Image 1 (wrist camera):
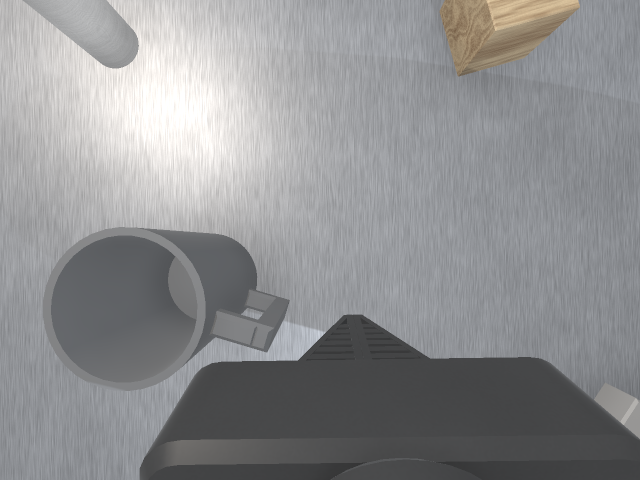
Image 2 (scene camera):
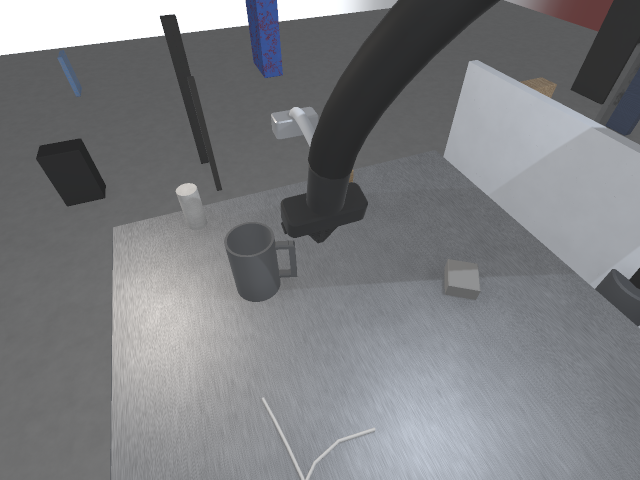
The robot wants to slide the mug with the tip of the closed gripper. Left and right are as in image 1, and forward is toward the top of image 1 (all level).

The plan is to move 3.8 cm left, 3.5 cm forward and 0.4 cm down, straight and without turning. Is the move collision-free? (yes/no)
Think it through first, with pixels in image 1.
Path of the gripper's tip: (352, 323) to (277, 253)
Height above the table: 7.6 cm to 7.2 cm
Nothing is in the way.
Answer: yes

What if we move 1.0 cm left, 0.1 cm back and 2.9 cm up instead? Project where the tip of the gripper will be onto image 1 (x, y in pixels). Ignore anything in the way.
(334, 344)

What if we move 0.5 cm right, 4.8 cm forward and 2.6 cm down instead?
(356, 229)
